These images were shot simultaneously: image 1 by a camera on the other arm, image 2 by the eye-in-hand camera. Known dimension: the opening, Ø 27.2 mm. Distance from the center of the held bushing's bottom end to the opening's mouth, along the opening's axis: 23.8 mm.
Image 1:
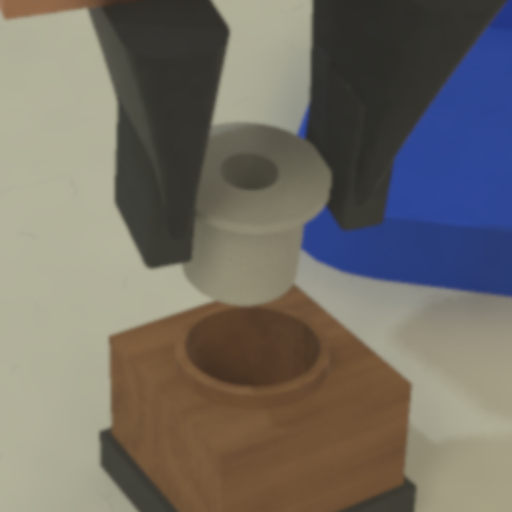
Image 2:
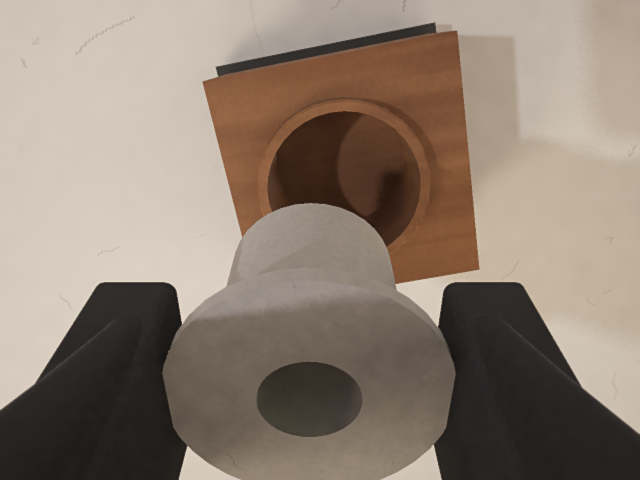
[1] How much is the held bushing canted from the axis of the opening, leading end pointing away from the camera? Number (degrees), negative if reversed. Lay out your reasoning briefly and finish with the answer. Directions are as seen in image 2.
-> Leading end at [312, 274]
20 mm back along its center line: [309, 381]
If it were straight, that would be at [310, 354]
The difference has a component of 28.6 px away from the camera
At about 8.24 px/mm, that's 28.6 / 8.24 = 3.5 mm
Its tail end leans asin(3.5 / 20) = 10° that way, so its leading end points toward the camera
Answer: -10
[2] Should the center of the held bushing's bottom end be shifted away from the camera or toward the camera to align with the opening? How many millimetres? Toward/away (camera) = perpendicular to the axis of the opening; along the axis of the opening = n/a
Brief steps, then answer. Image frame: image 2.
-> Image 2: leading end at [312, 274], opening at [344, 189]
Image 1: leading end at [239, 265], opening at [252, 345]
Let g be the gap along the axis, d the offset away from image 2's camera, and s the offset to the right in image 2
s ≈ -5.9 mm
In image 2 it looks 10.6 mm out along the axis: 0.26 g + 0.96 d + 0.12 s = 10.6
In image 1 it looks 15.0 mm out along the axis: 0.81 g - 0.52 d + 0.26 s = 15.0
Solving: g = 23.8 mm, d = 5.3 mm
Answer: 5.3 mm toward
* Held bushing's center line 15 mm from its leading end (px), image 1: [246, 204]
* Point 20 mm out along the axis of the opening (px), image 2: [350, 225]
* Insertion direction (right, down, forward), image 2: [0.00, -0.34, 0.94]
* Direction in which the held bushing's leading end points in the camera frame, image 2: [0.00, -0.50, 0.87]
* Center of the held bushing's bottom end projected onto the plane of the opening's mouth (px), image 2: [313, 220]
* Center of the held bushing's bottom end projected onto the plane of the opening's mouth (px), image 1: [237, 367]
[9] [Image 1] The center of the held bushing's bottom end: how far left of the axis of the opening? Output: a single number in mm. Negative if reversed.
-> 2.9
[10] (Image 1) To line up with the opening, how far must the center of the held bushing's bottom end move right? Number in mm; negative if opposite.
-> 2.9
